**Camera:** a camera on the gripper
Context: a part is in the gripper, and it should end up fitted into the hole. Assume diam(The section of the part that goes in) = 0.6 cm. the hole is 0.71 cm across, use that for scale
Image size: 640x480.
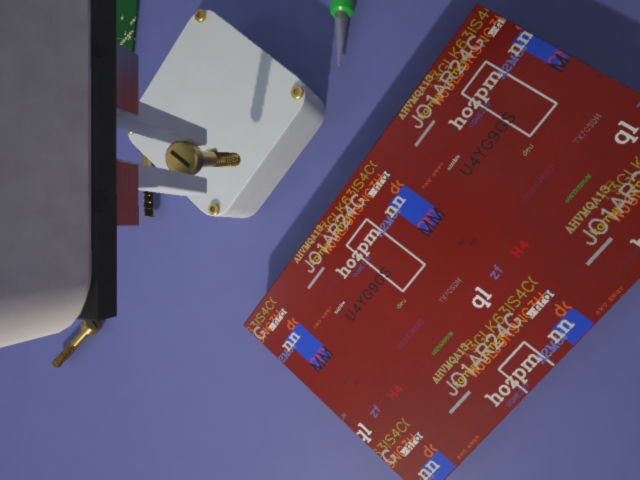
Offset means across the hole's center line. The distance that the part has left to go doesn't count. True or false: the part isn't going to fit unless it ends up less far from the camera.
False
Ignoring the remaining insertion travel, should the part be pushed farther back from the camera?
Yes.
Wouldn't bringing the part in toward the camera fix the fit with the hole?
No
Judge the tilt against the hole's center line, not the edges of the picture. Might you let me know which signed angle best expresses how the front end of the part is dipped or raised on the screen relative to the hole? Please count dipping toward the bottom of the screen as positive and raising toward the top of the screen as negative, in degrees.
-7°
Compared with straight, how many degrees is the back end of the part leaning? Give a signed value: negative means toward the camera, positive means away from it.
-11°
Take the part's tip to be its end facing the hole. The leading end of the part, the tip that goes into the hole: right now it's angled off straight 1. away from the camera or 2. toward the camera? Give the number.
1
